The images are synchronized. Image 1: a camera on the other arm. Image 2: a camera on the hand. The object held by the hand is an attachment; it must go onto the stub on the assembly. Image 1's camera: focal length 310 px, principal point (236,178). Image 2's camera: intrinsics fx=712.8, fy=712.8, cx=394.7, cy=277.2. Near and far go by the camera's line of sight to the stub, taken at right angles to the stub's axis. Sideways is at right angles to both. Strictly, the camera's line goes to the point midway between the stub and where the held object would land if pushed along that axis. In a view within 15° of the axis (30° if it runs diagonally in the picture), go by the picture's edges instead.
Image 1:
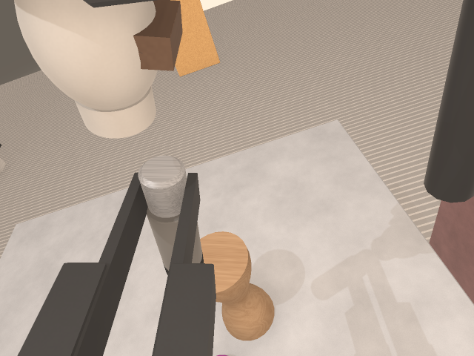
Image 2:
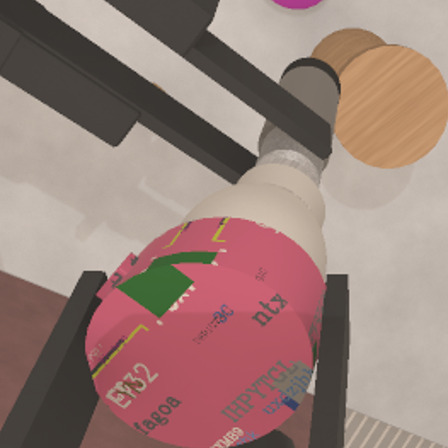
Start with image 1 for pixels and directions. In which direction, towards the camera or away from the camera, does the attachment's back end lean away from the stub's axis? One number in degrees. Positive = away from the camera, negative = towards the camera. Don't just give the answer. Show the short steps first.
If it were straight, the attachment would be seen about 57° from end-on
It's seen about 51° from end-on
Its back end leans 57 - 51 = 6° towards the camera, so its leading end points away from the camera
Final answer: -6
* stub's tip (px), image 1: (161,168)
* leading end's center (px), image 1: (120,114)
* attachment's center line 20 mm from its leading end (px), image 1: (105,64)
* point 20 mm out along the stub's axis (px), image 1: (152,132)
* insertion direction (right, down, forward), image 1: [0.00, 0.69, 0.73]
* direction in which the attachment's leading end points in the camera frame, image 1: [-0.06, 0.61, 0.79]
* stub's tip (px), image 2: (285,183)
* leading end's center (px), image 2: (279,206)
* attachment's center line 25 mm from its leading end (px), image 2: (254,254)
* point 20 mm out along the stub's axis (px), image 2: (277,215)
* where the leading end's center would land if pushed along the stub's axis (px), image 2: (292,157)
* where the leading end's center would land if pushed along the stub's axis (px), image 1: (140,174)

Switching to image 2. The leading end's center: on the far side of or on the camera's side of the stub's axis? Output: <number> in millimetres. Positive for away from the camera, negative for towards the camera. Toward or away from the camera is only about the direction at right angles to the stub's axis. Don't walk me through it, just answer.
-9.3

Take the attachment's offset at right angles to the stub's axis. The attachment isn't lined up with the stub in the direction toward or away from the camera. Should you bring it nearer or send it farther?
Farther
